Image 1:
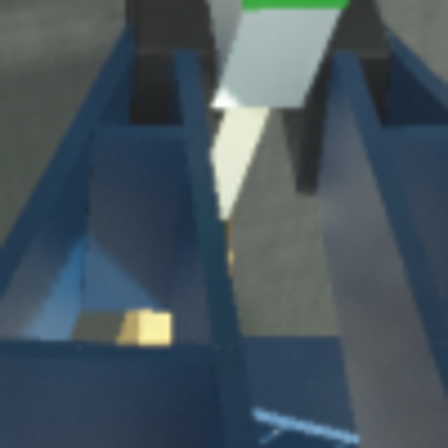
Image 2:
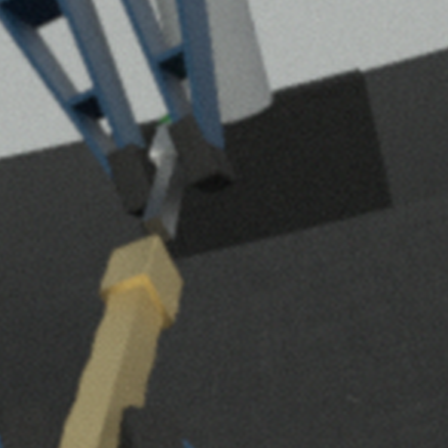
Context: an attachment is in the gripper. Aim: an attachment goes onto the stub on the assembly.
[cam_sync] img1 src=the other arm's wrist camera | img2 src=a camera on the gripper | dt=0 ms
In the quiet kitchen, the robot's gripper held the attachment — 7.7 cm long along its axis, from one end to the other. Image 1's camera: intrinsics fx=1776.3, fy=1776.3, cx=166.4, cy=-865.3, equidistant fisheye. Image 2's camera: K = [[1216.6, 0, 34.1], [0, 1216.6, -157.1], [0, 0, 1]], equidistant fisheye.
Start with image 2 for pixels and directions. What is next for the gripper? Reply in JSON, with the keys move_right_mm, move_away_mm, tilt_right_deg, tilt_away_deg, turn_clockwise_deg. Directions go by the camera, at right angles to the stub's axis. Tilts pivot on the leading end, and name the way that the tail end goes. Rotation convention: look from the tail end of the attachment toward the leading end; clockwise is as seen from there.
{"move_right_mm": -0.1, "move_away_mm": 0.0, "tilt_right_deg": 0, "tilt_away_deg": 0, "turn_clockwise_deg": 0}

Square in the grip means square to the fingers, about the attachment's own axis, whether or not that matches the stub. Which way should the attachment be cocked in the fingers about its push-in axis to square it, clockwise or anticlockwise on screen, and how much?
clockwise, 32°

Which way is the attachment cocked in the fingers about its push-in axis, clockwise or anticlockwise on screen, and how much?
anticlockwise, 32°
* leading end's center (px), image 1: (189, 243)
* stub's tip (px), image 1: (207, 193)
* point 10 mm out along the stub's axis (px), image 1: (196, 224)
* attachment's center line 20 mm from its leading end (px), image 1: (170, 294)
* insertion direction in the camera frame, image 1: [0.10, -0.82, -0.57]
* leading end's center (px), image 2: (147, 267)
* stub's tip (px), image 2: (157, 230)
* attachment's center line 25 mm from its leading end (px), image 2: (129, 332)
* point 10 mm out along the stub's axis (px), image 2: (151, 252)
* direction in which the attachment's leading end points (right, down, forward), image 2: [0.21, -0.12, 0.97]
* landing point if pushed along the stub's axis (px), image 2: (157, 230)
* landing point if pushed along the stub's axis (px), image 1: (207, 193)
